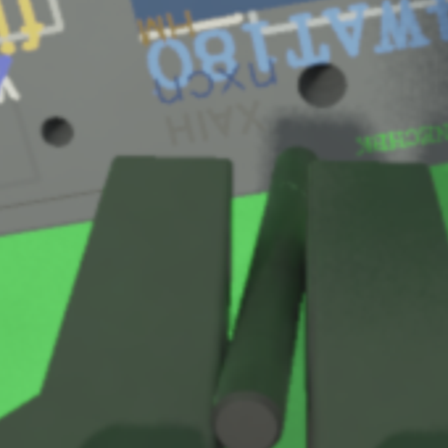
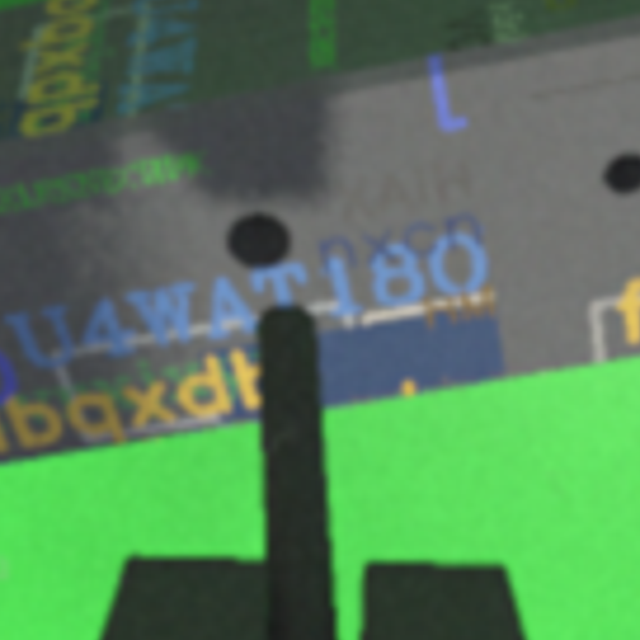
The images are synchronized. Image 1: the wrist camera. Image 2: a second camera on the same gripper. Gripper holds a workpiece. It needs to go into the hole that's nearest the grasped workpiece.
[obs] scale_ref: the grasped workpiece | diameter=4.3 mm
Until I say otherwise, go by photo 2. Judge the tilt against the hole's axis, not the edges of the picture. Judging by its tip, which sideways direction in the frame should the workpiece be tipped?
Right
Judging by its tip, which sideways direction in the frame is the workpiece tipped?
Left
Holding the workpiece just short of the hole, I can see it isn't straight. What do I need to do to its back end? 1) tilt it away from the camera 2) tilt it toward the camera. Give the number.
2
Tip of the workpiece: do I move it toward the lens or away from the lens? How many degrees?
Away from the lens, 10.2°
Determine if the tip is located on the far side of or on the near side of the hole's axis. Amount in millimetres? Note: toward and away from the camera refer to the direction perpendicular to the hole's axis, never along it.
near side, 2.4 mm
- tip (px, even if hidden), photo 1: (298, 167)
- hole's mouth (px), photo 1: (322, 85)
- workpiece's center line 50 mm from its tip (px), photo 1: (248, 414)
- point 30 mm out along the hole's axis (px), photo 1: (321, 235)
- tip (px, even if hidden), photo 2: (286, 321)
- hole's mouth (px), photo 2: (259, 241)
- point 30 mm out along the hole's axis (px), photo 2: (251, 503)
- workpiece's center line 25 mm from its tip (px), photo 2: (302, 619)
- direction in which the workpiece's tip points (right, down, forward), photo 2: [-0.05, -0.82, 0.56]
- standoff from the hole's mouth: 13.6 mm
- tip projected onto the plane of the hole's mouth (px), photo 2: (286, 215)
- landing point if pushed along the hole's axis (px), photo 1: (300, 105)
